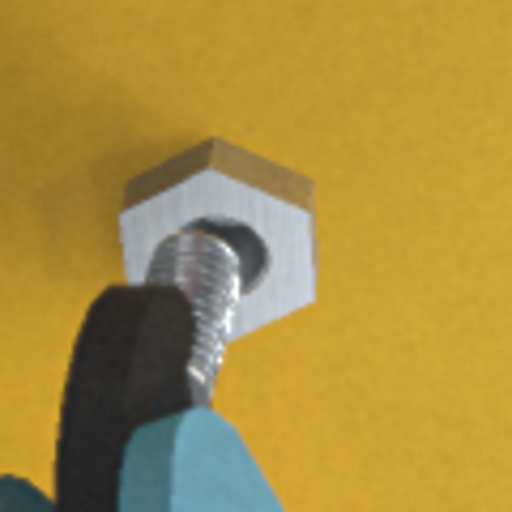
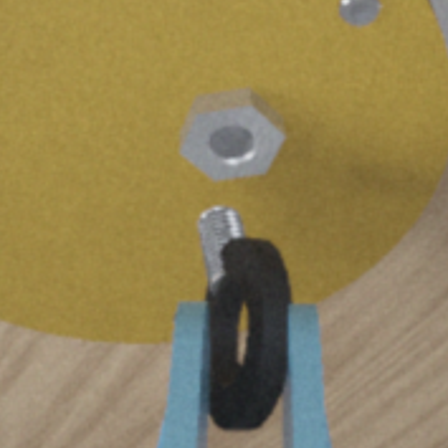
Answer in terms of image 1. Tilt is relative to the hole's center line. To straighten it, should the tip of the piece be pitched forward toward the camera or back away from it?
The tip should be pitched back away from the camera.
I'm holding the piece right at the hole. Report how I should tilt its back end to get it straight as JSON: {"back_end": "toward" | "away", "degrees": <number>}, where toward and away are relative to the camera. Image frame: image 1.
{"back_end": "toward", "degrees": 6}
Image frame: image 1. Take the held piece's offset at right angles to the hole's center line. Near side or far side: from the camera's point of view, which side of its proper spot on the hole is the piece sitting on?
Near side
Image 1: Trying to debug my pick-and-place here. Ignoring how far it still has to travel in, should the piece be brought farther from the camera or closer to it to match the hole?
Farther
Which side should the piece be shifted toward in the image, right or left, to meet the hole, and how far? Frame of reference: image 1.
Right, 1.3 mm
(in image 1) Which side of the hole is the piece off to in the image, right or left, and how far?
Left, 1.3 mm
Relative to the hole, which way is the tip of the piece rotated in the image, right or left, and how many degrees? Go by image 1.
Right, 4 degrees
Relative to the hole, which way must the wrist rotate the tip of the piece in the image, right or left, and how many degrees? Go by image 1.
Left, 4 degrees
